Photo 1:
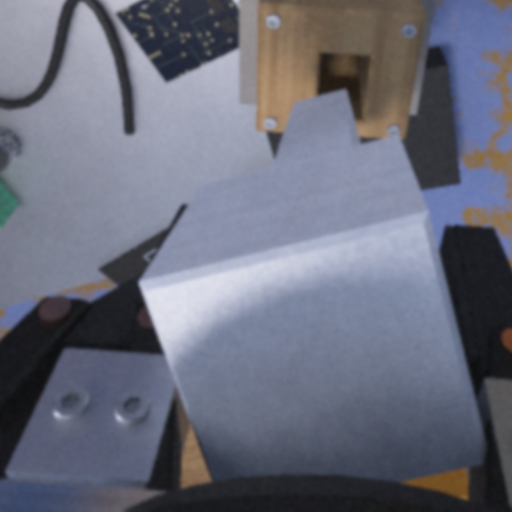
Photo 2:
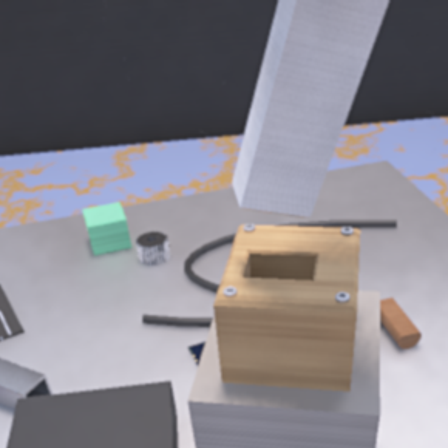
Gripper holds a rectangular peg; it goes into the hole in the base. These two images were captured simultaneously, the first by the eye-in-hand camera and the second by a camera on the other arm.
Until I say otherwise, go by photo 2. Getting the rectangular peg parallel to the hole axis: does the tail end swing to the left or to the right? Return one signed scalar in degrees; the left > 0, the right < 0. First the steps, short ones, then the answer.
Tip at [269, 202]
50 mm back along its center line: [313, 61]
If it were straight, that would be at [265, 55]
The difference has a component of 47.9 px to the right
At about 3.2 px/mm, that's 47.9 / 3.2 = 15.0 mm
Its tail end leans asin(15.0 / 50) = 17° that way, so its tip points to the left
Answer: 17
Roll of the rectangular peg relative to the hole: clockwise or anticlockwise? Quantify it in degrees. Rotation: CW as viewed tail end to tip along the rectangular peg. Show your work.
Across its tip, its midline runs from [238, 198] to [300, 207]
Matched to the hole, that would run from [238, 192] to [301, 212]
So it's rolled about 19° anticlockwise
Answer: 19° anticlockwise
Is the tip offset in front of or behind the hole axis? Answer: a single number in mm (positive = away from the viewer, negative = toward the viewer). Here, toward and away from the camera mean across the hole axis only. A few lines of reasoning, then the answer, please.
Photo 2: tip at [269, 202], hole at [279, 264]
Photo 1: tip at [330, 133], hole at [342, 89]
Let g be the gap along the axis, d the offset away from photo 2's camera, and s the offset to the right in photo 2
s ≈ -3.3 mm
In photo 2 it looks 22.5 mm out along the axis: 0.84 g + 0.54 d = 22.5
In photo 1 it looks -4.8 mm across the axis (right is positive): -1.0 d = -4.8
Solving: g = 23.7 mm, d = 4.8 mm
Answer: 4.8
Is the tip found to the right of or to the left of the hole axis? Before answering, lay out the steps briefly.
Tip at [269, 202], hole at [279, 264]
Gap along the axis ≈ 23.7 mm
Pushed straight in, it lands at [271, 258]
Its miss has a component of 8.3 px to the left
Scale that way ≈ 2.56 px/mm
Offset = 8.3 / 2.56 = 3.2 mm
Answer: Left
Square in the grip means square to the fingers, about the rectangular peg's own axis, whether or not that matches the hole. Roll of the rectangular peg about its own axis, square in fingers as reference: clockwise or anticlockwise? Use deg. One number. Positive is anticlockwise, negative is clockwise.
19
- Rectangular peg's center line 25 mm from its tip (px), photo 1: [329, 156]
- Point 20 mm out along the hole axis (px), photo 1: [344, 117]
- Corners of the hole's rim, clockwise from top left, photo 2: [249, 251], [316, 253], [313, 279], [241, 276]
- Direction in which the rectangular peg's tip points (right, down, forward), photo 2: [-0.25, 0.71, 0.66]
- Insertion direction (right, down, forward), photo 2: [0.05, 0.74, 0.68]
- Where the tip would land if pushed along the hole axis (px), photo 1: [330, 97]
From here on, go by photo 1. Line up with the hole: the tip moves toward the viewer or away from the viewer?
Toward
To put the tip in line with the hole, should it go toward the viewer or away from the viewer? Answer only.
Toward
